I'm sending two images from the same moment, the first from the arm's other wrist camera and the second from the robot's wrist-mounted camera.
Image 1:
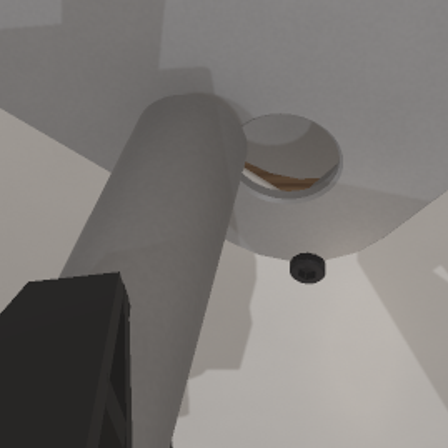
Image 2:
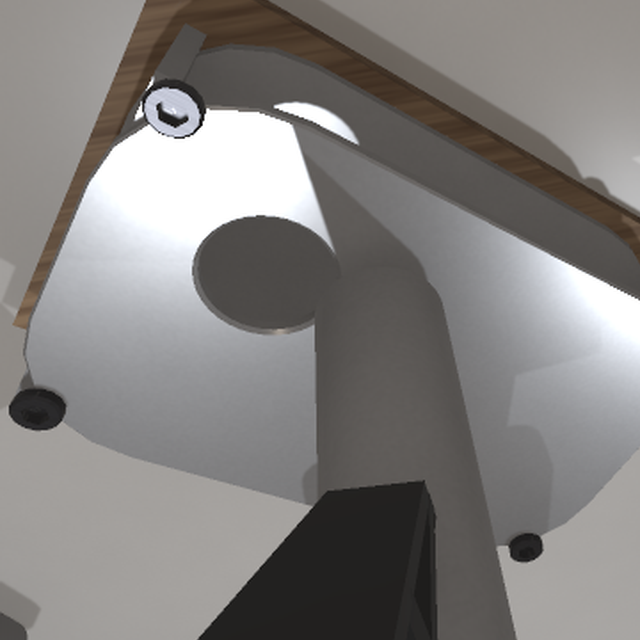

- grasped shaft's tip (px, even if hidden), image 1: (193, 136)
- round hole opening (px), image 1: (283, 161)
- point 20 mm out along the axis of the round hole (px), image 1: (272, 250)
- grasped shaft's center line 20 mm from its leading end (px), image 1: (162, 218)
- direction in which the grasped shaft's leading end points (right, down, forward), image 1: [0.16, -0.56, 0.81]
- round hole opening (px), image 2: (268, 278)
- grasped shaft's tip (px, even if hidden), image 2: (379, 310)
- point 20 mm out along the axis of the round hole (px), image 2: (254, 366)
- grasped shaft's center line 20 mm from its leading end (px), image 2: (391, 406)
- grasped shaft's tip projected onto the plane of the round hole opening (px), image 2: (379, 300)
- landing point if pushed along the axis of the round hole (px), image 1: (196, 126)
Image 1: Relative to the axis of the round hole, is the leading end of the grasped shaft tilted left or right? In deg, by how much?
right, 2.6°
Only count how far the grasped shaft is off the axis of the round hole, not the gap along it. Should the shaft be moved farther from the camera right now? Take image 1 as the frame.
Yes
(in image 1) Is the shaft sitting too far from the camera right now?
No
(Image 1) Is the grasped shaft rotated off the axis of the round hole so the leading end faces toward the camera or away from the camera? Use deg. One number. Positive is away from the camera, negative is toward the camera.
3.5
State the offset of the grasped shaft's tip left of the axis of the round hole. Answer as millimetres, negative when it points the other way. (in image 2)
-15.4
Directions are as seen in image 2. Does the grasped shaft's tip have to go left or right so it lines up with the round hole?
left
